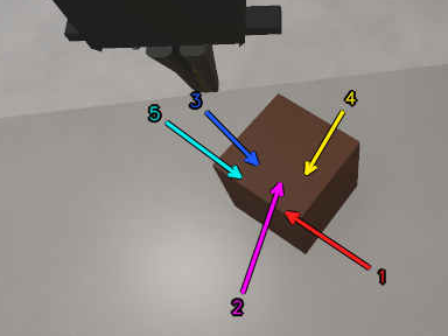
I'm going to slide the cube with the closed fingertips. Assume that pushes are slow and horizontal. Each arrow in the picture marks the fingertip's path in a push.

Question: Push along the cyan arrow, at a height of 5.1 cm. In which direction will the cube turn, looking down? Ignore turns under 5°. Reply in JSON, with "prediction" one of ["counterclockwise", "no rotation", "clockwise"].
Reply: {"prediction": "counterclockwise"}

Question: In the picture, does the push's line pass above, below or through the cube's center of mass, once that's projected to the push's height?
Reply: Below it

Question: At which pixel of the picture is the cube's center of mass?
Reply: (292, 176)

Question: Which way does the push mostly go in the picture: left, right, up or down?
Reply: right

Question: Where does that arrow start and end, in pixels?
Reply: From (167, 123) to (239, 176)
